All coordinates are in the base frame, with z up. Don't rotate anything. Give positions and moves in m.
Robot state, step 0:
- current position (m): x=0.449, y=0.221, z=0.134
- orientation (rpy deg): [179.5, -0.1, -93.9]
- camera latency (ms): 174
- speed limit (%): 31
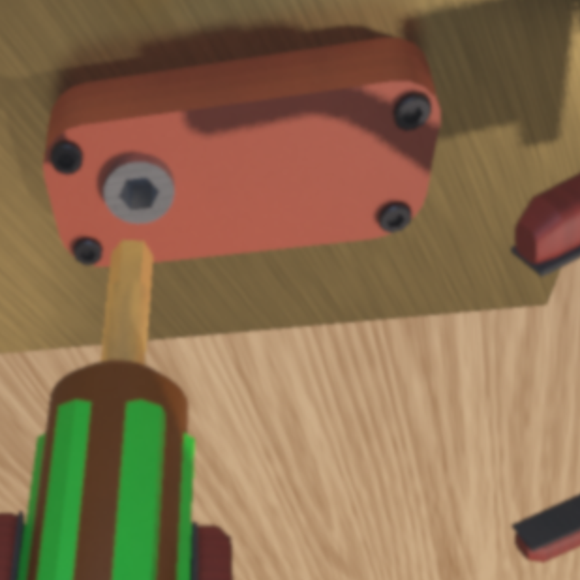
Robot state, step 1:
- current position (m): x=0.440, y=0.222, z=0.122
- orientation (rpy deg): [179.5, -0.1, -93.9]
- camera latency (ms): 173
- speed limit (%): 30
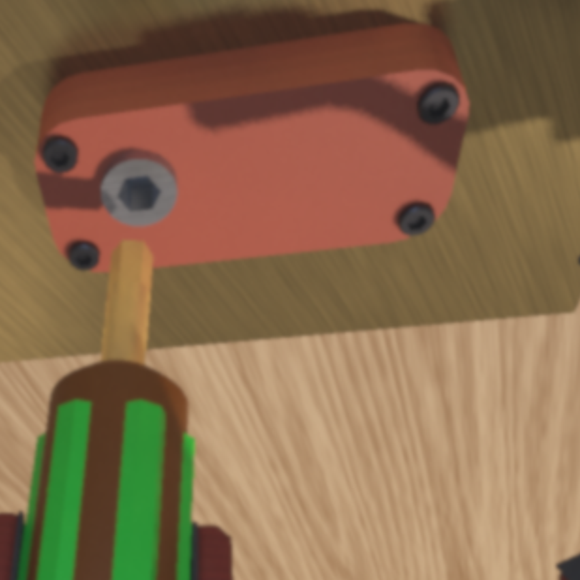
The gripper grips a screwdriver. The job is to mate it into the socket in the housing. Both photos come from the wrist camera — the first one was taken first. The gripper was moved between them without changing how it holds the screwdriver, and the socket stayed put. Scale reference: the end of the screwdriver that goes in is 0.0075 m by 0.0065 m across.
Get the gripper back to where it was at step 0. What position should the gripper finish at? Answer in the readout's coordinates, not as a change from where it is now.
x=0.449, y=0.221, z=0.134
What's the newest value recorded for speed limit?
30%
